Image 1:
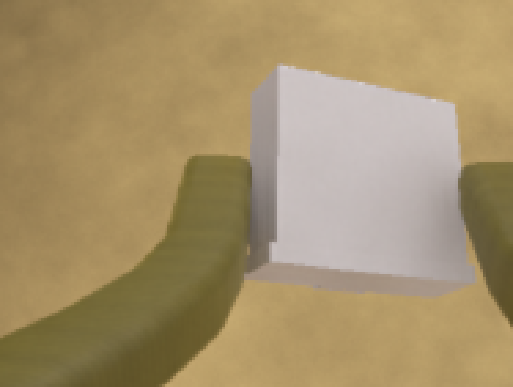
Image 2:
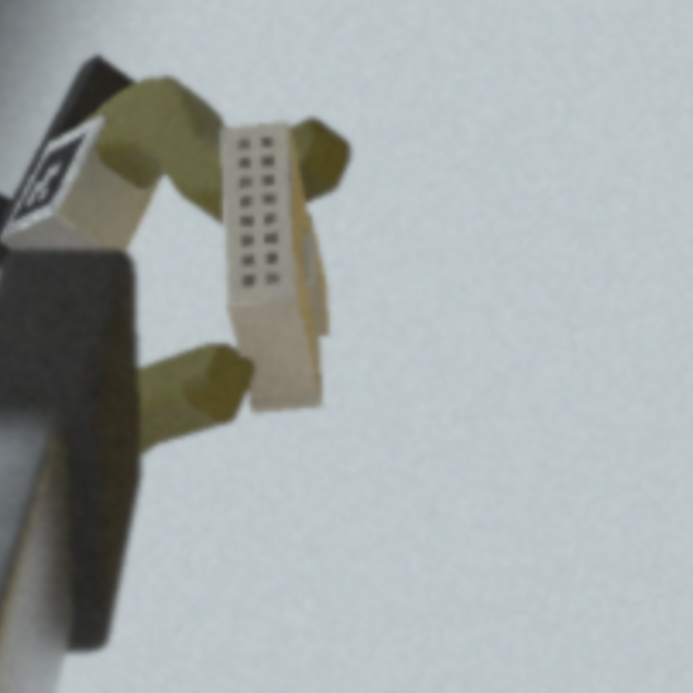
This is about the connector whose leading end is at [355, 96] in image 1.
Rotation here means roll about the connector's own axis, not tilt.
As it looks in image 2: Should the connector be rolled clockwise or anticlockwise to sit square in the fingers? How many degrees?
24° clockwise

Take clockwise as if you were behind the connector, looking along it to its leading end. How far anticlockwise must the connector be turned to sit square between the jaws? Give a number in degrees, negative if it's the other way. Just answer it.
24

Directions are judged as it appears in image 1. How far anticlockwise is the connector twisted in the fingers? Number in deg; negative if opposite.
-24

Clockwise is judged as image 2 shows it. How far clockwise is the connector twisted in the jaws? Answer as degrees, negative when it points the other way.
-24
